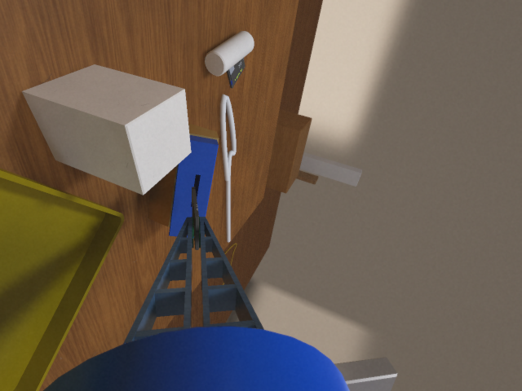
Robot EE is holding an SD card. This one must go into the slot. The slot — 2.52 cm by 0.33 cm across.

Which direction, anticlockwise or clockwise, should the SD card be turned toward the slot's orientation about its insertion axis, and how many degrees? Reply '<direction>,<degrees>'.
clockwise,9
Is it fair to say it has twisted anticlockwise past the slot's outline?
Yes
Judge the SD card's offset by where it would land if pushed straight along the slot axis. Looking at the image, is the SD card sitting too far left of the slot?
Yes
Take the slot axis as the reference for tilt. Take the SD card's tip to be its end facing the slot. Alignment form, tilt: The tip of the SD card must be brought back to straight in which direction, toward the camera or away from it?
The tip must be brought back 8° away from the camera.
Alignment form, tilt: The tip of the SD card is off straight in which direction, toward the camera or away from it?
The tip is off straight by 8° toward the camera.
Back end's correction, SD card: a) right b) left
b
